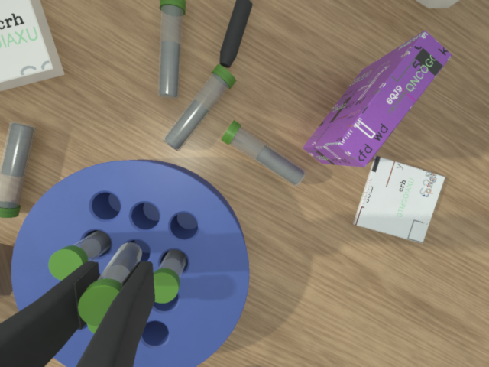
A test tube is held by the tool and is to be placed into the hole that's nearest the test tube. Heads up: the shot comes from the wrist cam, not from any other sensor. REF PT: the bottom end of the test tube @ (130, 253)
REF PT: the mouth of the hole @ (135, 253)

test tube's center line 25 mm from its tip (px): (120, 271)
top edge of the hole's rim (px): (135, 240)
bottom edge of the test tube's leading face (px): (130, 263)
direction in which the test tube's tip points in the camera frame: [-0.21, -0.09, 0.97]
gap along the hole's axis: 9.8 mm
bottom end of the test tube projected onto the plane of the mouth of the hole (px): (135, 247)
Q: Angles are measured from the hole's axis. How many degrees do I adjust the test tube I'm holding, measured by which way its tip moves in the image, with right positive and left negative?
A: 8°
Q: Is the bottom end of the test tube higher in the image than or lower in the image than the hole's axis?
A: higher
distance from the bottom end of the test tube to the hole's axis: 3.8 mm
